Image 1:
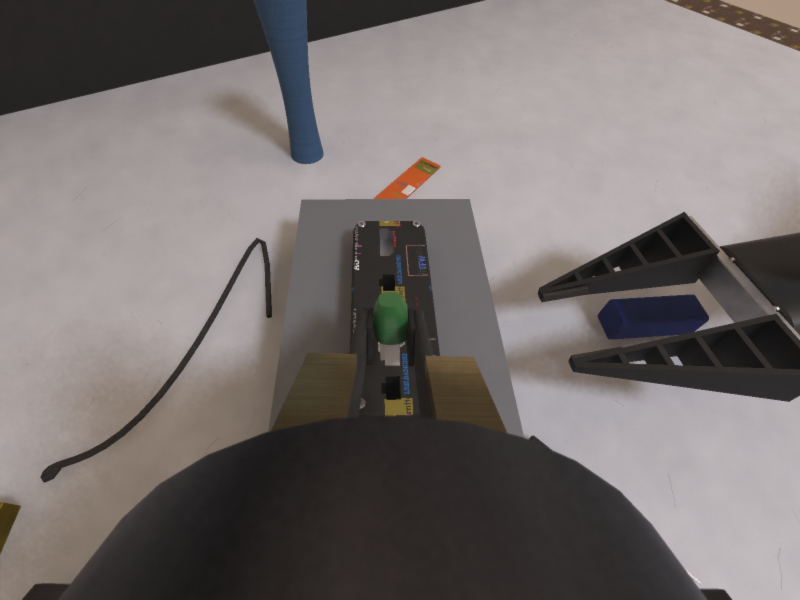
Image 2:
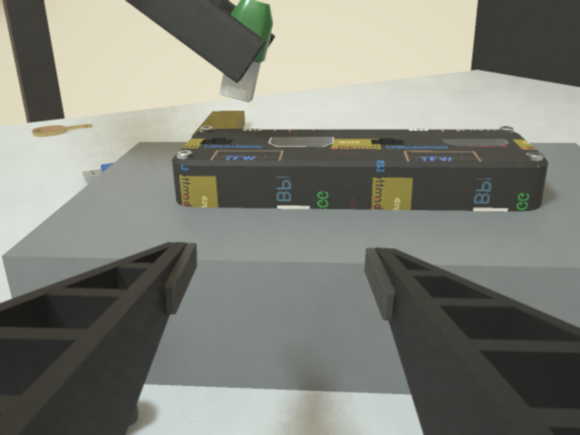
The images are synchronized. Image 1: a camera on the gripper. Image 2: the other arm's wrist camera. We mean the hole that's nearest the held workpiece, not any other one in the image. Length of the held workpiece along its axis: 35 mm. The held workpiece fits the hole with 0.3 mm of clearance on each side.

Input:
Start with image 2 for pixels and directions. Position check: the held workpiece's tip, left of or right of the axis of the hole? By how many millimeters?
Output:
right, 8.3 mm
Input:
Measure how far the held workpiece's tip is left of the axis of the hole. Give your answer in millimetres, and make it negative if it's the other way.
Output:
-8.3
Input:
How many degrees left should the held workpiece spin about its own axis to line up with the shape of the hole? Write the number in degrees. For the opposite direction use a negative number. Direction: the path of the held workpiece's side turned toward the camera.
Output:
-3
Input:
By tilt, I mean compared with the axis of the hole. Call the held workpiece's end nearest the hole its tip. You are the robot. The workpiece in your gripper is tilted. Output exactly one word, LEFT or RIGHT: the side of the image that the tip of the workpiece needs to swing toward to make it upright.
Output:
RIGHT
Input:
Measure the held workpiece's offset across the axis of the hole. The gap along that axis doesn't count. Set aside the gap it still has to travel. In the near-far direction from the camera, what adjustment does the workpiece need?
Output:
Move it farther from the camera.
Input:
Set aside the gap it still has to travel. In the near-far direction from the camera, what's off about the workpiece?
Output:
It's too near the camera.
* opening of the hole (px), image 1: (393, 387)
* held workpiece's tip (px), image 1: (392, 356)
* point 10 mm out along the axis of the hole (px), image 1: (393, 379)
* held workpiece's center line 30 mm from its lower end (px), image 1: (390, 308)
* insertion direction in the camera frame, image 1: [-0.04, 0.58, 0.82]
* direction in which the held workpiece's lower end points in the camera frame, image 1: [0.02, 0.76, 0.64]
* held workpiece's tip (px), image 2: (236, 97)
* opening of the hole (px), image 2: (216, 141)
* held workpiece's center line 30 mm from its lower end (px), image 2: (253, 14)
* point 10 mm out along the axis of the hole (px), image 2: (214, 116)
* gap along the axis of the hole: 16.9 mm
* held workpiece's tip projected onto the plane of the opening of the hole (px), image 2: (238, 141)
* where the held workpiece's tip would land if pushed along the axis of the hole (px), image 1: (392, 371)
